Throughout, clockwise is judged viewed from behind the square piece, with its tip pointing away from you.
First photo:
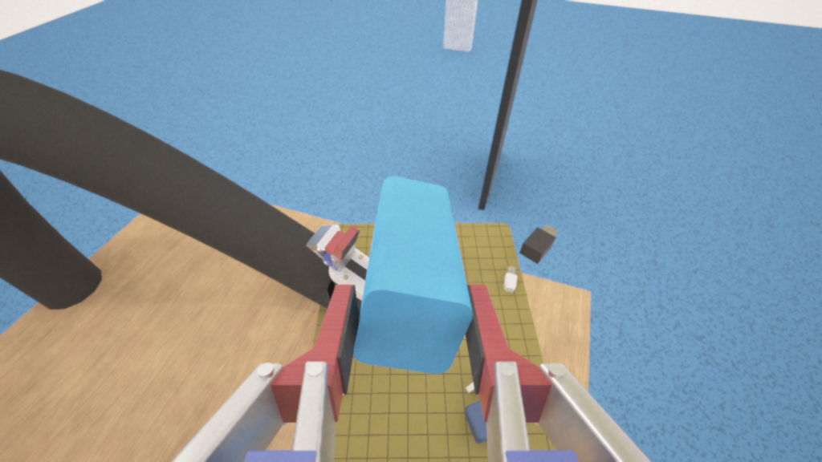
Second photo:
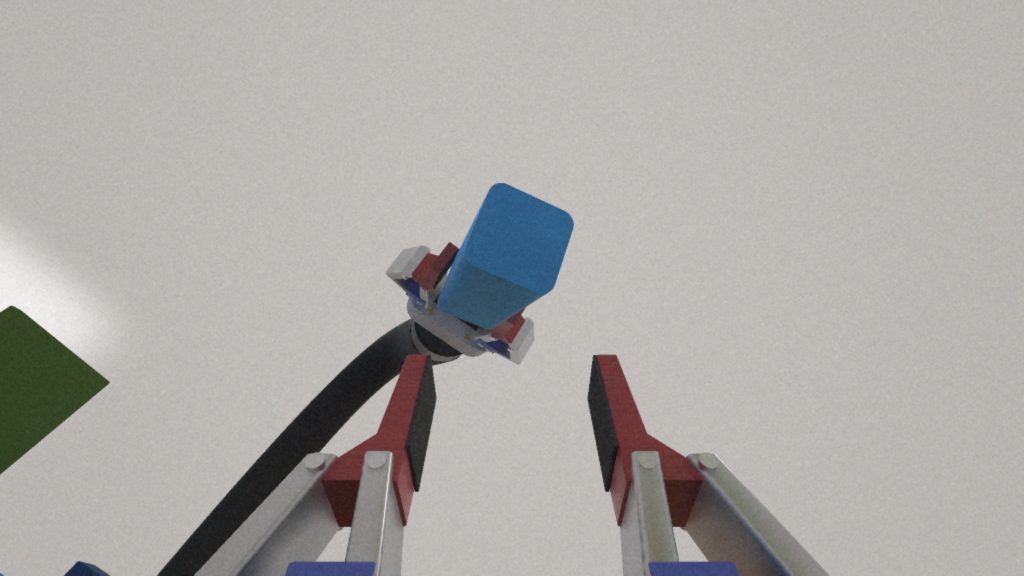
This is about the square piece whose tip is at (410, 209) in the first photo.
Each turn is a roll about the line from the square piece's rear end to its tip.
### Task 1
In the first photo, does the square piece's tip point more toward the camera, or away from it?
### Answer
Away
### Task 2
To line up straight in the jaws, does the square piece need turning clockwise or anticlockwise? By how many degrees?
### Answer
13° anticlockwise
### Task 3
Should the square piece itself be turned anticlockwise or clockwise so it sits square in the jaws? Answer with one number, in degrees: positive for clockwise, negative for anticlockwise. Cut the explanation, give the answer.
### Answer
-13
